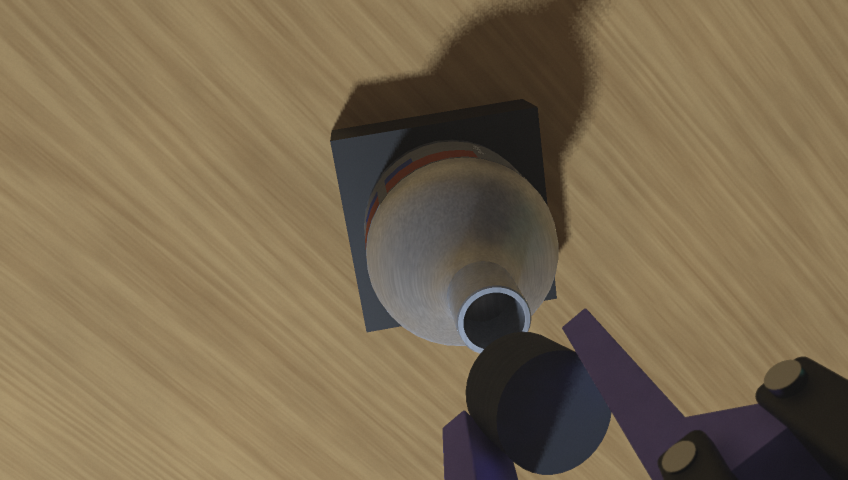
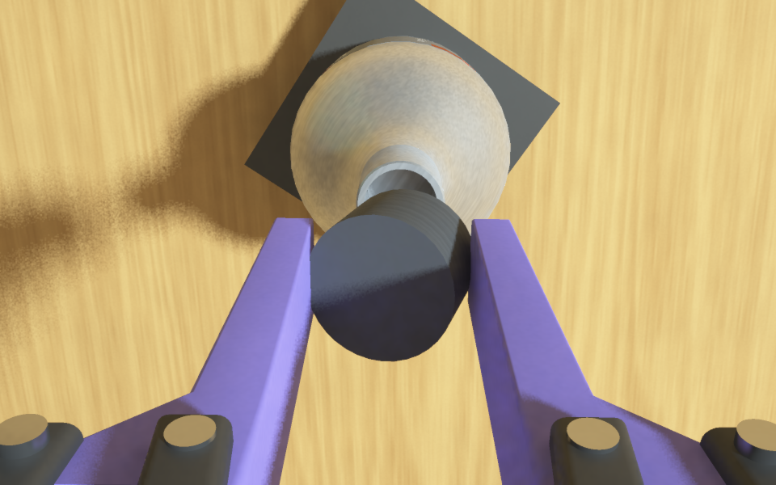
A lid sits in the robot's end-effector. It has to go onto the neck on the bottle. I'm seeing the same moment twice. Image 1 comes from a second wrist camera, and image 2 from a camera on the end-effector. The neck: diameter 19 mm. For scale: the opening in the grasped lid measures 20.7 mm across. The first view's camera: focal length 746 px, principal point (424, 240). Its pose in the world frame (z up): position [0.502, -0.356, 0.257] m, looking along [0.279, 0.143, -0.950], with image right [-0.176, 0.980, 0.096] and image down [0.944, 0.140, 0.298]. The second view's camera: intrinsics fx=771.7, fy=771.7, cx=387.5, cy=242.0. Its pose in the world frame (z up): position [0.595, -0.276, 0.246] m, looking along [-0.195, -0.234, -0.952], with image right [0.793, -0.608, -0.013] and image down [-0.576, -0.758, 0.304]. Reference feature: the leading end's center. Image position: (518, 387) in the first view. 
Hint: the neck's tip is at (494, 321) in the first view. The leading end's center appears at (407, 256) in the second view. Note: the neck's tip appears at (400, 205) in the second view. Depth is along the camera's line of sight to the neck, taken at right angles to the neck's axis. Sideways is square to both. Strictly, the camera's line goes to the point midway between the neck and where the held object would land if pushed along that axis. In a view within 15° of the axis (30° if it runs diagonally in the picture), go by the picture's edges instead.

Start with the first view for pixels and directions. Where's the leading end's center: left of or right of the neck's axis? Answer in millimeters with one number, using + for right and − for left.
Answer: -1

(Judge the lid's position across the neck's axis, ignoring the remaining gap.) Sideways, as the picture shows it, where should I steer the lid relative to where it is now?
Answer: Further right

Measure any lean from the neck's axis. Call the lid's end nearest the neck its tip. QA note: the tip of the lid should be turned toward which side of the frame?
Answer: Right

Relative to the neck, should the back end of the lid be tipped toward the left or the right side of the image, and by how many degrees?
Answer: Toward the left side, 15 degrees

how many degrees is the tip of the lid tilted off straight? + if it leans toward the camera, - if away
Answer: -6°

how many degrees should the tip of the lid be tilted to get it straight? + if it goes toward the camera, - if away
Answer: +6°
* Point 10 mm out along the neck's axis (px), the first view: (502, 338)
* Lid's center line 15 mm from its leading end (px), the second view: (381, 286)
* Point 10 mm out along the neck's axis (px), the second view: (400, 218)
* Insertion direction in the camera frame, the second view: [0.01, -0.30, 0.95]
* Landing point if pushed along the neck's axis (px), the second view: (405, 206)
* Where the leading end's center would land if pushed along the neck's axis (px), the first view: (490, 323)

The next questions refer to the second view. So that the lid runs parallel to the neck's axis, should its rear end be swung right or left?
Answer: Right
